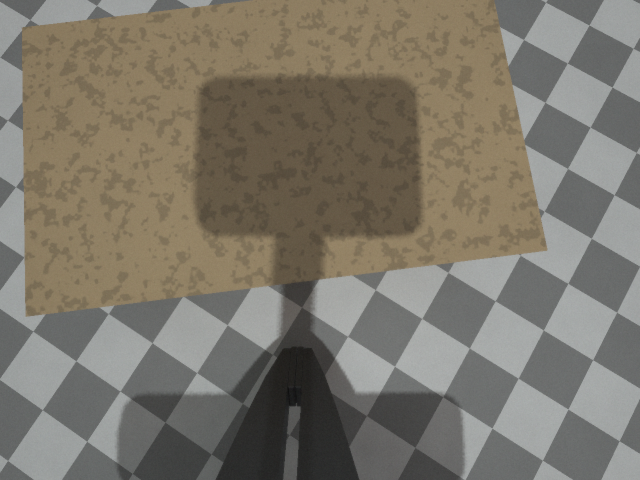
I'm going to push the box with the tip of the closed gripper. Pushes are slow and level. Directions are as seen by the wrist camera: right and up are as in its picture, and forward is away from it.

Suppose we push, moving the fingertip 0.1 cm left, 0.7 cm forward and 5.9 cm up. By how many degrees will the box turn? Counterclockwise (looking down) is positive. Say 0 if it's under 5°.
0
